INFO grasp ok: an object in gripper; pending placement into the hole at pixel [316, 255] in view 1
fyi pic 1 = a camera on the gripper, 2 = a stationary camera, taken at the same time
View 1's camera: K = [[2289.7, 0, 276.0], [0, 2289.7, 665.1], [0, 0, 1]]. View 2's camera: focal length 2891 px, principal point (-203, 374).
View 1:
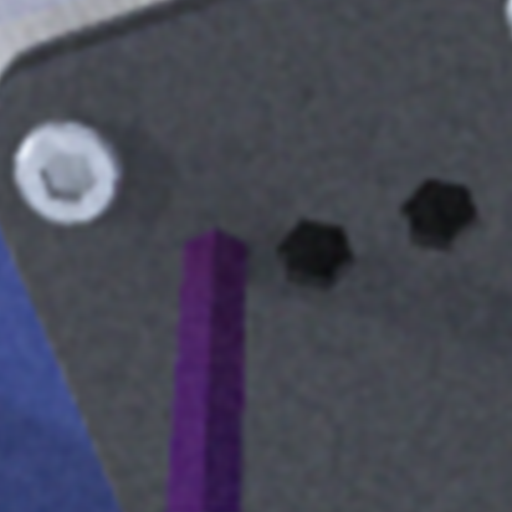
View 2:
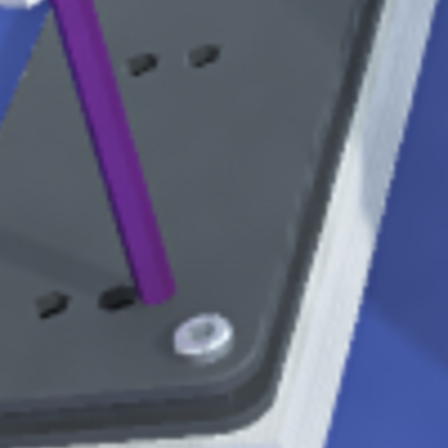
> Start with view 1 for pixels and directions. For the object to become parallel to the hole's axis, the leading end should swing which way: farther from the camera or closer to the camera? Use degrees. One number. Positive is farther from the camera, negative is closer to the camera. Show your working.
Leading end at (215, 257)
20 mm back along its center line: (207, 449)
If it were straight, that would be at (190, 410)
The difference has a component of 37.6 px farther from the camera
At about 18.01 px/mm, that's 37.6 / 18.01 = 2.1 mm
Its back end leans asin(2.1 / 20) = 6° that way, so its leading end points closer to the camera
=> 6

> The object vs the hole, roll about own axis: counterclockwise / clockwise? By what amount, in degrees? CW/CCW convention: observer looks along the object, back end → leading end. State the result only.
clockwise, 19 degrees

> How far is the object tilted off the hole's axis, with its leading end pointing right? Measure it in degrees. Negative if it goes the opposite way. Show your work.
Leading end at (215, 257)
20 mm back along its center line: (207, 449)
If it were straight, that would be at (190, 410)
The difference has a component of 20.9 px right
At about 20.06 px/mm, that's 20.9 / 20.06 = 1.0 mm
Its back end leans asin(1.0 / 20) = 3° that way, so its leading end points left
=> -3

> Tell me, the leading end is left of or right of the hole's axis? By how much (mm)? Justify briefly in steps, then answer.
Leading end at (215, 257), hole at (316, 255)
Gap along the axis ≈ 1.3 mm
Pushed straight in, it lands at (216, 248)
Its miss has a component of 99.4 px left
Scale that way ≈ 17.4 px/mm
Offset = 99.4 / 17.4 = 5.7 mm
=> left, 5.7 mm
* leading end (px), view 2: (157, 296)
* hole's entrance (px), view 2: (117, 298)
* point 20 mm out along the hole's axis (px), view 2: (60, 140)
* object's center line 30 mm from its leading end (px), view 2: (80, 32)
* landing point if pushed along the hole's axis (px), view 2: (161, 306)

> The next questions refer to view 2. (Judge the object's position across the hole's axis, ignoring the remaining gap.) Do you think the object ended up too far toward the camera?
Yes

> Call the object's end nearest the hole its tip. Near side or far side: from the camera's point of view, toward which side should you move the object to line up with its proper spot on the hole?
Far side
